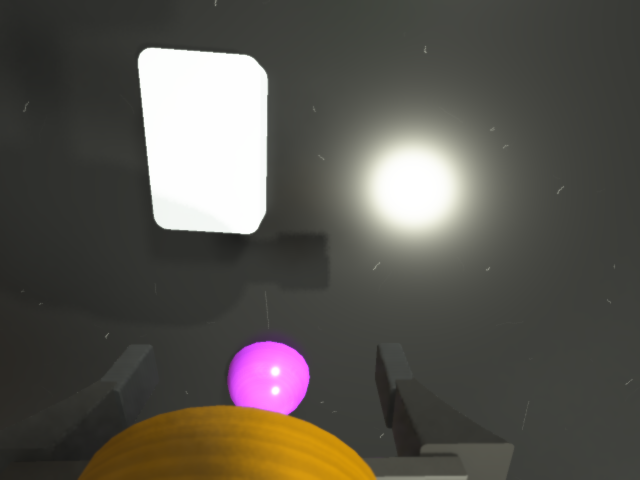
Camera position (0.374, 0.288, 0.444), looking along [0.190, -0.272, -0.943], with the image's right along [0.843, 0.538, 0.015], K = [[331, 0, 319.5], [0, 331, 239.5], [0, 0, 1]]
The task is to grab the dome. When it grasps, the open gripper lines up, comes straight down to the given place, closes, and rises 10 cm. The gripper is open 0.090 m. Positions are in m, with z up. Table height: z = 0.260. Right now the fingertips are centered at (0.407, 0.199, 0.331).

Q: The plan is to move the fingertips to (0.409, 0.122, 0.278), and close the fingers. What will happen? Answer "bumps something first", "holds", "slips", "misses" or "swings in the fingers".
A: bumps something first

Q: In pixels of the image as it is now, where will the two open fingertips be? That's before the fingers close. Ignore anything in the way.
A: (148, 393) and (292, 392)

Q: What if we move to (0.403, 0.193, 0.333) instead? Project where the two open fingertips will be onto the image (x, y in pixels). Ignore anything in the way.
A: (139, 372) and (360, 370)

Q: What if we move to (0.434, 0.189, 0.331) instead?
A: (207, 405) and (413, 404)

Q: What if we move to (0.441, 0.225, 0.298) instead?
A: (270, 311) and (448, 311)

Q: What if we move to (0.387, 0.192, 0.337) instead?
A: (94, 363) and (326, 362)

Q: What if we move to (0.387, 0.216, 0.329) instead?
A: (129, 308) and (359, 307)

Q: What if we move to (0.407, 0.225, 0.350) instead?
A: (162, 348) and (429, 346)

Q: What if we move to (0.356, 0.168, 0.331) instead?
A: (8, 362) and (231, 360)
